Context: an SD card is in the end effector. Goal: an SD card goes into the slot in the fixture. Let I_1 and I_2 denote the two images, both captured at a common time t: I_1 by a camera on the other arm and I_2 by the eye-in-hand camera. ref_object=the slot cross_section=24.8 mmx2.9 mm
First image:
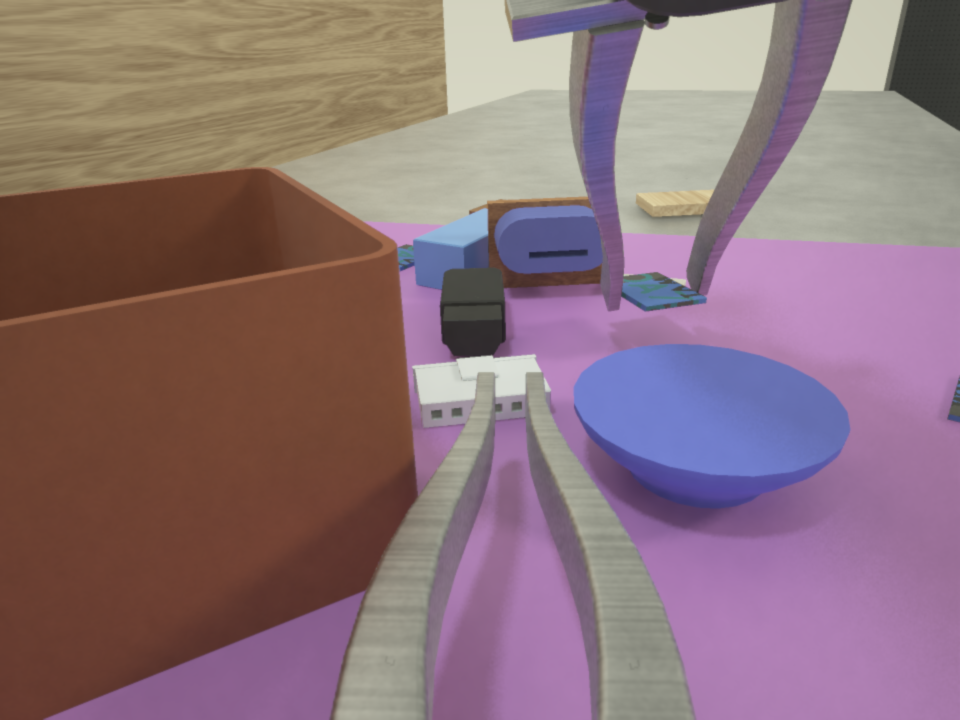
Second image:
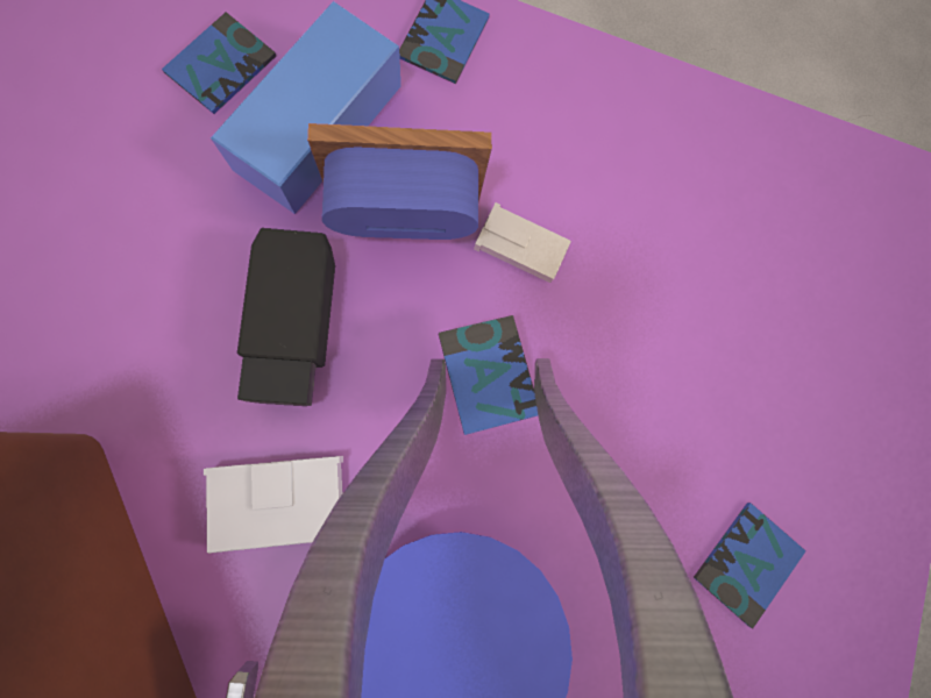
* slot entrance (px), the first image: [558, 254]
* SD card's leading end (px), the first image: [629, 277]
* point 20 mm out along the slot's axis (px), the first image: [567, 269]
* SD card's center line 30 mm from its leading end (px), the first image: [673, 302]
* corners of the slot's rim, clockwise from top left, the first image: [528, 252], [588, 249], [587, 256], [528, 258]
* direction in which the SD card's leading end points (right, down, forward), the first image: [-0.32, -0.39, 0.86]
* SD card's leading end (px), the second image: [475, 324]
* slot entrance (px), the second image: [406, 229]
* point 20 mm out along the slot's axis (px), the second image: [404, 291]
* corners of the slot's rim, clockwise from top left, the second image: [365, 226], [445, 229], [445, 232], [366, 230]
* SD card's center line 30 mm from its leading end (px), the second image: [501, 418]
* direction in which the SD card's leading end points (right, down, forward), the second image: [-0.25, -0.95, 0.16]
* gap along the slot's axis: 30 mm
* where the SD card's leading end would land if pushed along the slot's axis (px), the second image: [475, 233]
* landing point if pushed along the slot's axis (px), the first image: [610, 254]
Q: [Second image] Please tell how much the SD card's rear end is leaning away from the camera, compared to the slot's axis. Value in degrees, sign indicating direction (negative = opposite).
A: -1
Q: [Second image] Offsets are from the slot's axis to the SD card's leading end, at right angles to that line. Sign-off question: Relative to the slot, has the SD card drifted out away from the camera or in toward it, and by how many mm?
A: Out away from the camera, 2 mm
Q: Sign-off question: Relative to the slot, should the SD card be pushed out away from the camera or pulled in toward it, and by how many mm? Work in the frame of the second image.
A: In toward the camera, 2 mm
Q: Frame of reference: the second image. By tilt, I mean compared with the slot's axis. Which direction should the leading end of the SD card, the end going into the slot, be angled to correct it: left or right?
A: right
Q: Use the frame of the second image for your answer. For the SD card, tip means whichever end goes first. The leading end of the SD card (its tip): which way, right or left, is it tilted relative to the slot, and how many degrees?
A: Left, 15°
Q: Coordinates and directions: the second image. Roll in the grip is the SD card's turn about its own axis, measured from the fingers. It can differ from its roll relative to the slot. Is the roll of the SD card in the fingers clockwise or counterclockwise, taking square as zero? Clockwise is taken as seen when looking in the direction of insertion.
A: clockwise
